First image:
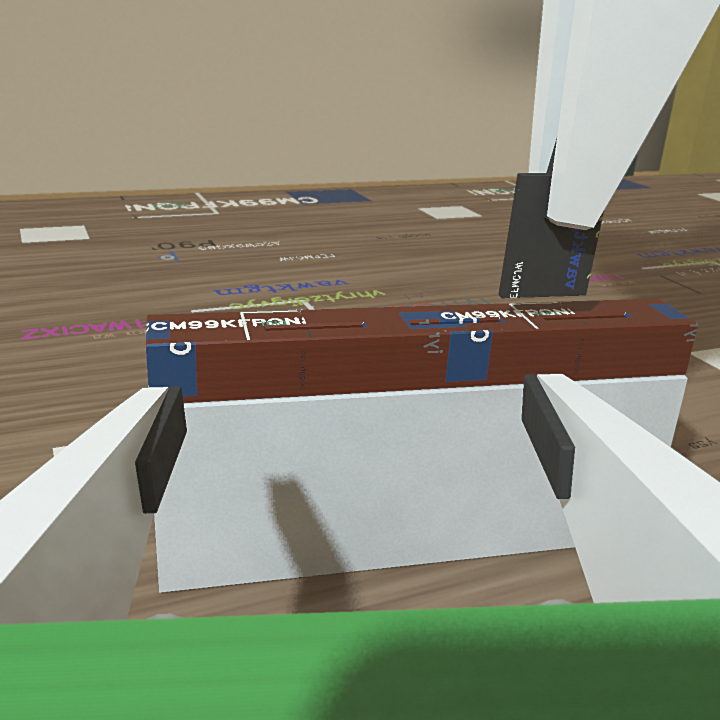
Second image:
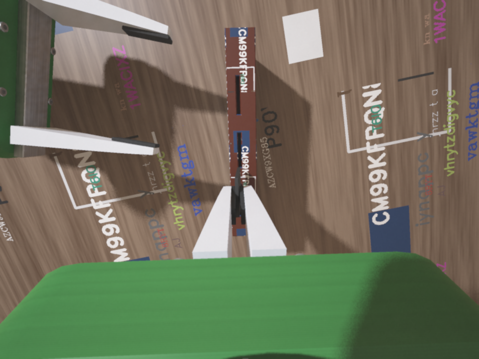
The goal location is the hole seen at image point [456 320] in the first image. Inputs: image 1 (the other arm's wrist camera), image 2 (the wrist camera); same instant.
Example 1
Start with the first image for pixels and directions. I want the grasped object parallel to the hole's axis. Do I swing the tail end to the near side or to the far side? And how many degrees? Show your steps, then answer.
If it were straight, the grasped object would be seen about 71° from end-on
It's seen about 68° from end-on
Its tail end leans 71 - 68 = 3° to the near side, so its leading end points to the far side
So: far side, 3 degrees
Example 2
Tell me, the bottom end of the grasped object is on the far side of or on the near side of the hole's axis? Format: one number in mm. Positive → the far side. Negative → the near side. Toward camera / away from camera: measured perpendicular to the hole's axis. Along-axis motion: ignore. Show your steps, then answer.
Leading end at (542, 295), hole at (456, 320)
Gap along the axis ≈ 6.7 mm
Pushed straight in, it lands at (538, 319)
Its miss has a component of 11.6 px to the far side
Scale that way ≈ 1.35 px/mm
Offset = 11.6 / 1.35 = 8.6 mm
So: 8.6
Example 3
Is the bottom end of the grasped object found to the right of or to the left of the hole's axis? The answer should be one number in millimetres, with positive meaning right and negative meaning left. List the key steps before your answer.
Leading end at (542, 295), hole at (456, 320)
Gap along the axis ≈ 6.7 mm
Pushed straight in, it lands at (538, 319)
Its miss has a component of 81.2 px right
Scale that way ≈ 3.87 px/mm
Offset = 81.2 / 3.87 = 21.0 mm
So: 21.0
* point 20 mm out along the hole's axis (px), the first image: (464, 246)
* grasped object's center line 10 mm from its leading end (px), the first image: (549, 259)
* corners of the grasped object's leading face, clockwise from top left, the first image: (498, 295), (582, 292), (586, 295), (501, 298)
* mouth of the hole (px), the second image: (239, 150)
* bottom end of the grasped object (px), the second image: (239, 183)
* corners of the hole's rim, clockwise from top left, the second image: (237, 133), (241, 133), (241, 167), (238, 167)
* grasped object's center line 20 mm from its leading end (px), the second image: (238, 192)
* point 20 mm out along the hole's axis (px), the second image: (240, 154)
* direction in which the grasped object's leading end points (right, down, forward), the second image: [0.04, -0.24, 0.97]
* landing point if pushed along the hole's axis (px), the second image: (239, 181)
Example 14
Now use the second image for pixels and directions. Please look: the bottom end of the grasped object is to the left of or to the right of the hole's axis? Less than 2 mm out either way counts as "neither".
neither
